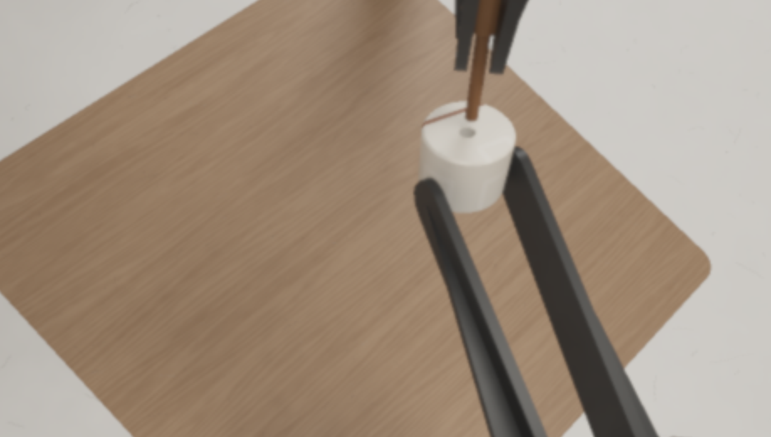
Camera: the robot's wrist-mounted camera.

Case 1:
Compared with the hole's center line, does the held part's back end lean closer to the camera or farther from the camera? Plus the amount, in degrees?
1 degree closer
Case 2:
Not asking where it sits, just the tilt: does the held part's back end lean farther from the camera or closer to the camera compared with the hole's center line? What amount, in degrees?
1 degree closer
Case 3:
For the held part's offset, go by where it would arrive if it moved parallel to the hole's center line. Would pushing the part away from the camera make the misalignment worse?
Yes
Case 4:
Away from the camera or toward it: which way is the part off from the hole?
away
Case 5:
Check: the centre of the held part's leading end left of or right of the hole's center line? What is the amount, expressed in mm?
0.5 mm right
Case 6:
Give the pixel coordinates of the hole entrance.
[467, 131]
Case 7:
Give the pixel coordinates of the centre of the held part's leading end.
[471, 118]
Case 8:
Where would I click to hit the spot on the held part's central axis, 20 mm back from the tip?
[480, 54]
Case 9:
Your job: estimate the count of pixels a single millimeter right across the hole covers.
3.2
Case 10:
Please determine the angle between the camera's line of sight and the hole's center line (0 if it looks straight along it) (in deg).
53
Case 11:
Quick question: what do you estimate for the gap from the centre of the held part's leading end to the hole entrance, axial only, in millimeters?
2.6
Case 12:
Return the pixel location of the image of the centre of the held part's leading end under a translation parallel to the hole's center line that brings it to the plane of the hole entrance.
[470, 125]
